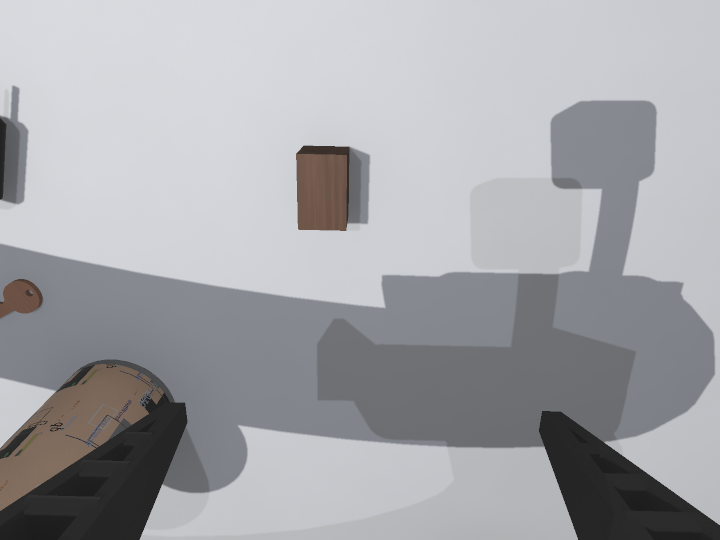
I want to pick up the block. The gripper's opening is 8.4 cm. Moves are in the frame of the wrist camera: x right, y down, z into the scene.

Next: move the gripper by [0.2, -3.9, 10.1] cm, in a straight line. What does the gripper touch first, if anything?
Nothing

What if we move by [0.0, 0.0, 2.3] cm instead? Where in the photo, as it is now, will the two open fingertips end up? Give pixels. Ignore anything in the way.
[213, 390] and [511, 397]

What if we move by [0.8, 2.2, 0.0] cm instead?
[221, 503] and [575, 513]

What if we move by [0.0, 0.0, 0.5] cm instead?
[193, 407] and [533, 415]

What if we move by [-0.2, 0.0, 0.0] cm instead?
[177, 412] and [531, 421]

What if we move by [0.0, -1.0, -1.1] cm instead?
[168, 378] and [558, 387]

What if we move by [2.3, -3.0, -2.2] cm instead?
[268, 290] and [703, 299]

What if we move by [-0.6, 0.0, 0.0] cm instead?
[160, 412] and [514, 421]

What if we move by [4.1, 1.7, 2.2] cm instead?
[358, 450] and [659, 458]
